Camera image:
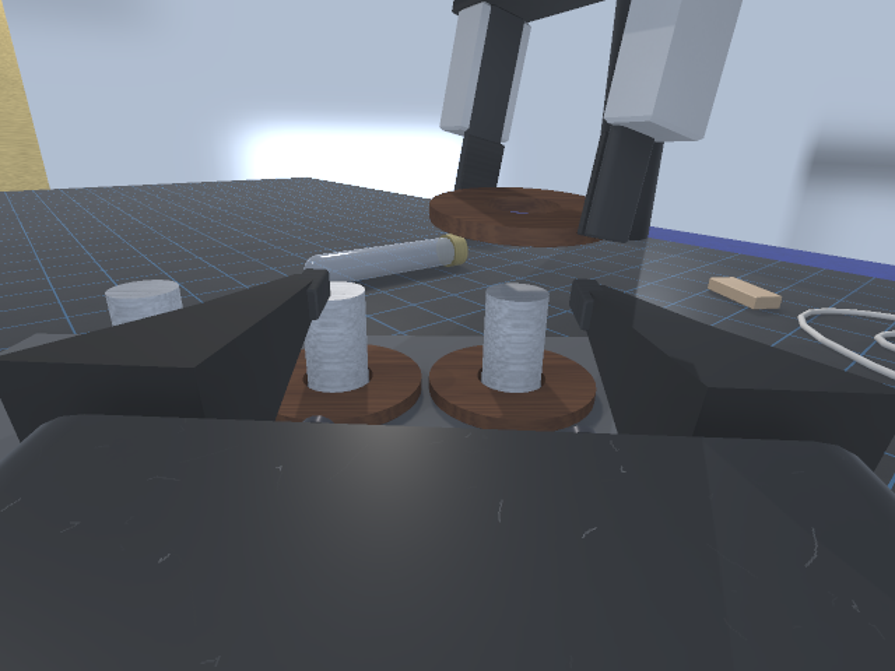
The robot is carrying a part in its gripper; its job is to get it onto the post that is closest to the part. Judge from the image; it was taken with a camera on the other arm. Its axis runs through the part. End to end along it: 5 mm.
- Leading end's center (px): [520, 220]
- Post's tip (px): [517, 292]
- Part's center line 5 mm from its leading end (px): [522, 205]
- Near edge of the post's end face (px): [516, 301]
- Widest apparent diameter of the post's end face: 63 px
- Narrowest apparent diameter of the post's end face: 18 px
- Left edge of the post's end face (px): [486, 290]
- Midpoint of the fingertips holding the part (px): [526, 225]
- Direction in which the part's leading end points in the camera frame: [-0.03, 0.90, 0.44]
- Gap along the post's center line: 23 mm
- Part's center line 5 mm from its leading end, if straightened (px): [521, 204]
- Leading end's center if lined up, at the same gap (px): [522, 221]
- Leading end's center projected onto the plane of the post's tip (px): [515, 290]

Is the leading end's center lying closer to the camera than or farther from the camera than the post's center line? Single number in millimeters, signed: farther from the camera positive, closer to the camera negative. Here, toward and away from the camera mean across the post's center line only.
2

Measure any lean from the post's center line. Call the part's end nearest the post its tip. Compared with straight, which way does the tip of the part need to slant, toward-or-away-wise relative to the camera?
Toward the camera

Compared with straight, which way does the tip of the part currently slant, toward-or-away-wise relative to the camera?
Away from the camera

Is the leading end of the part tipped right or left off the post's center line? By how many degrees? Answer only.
Left, 1.1°
